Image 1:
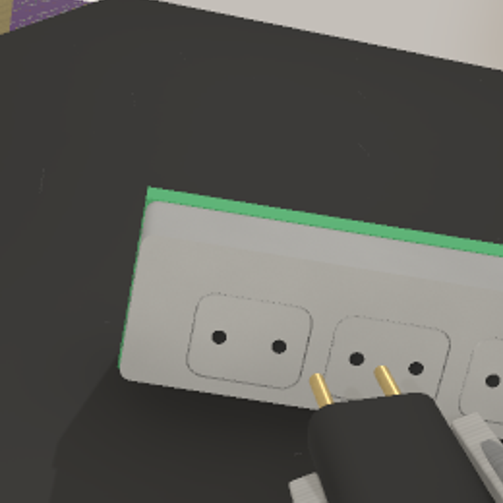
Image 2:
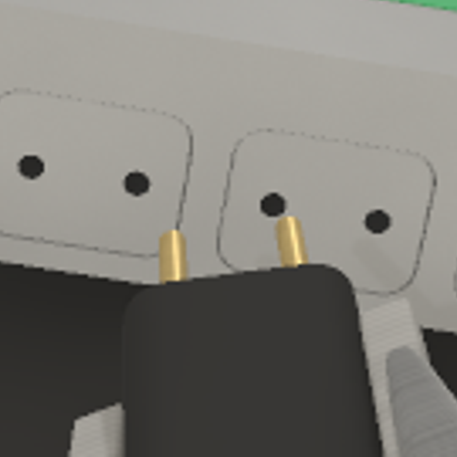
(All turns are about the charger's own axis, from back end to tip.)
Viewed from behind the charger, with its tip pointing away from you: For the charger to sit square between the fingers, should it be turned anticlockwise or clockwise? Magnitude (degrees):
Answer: 16 deg anticlockwise
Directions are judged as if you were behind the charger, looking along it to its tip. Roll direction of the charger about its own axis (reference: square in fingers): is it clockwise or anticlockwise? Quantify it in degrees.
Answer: 16 deg clockwise
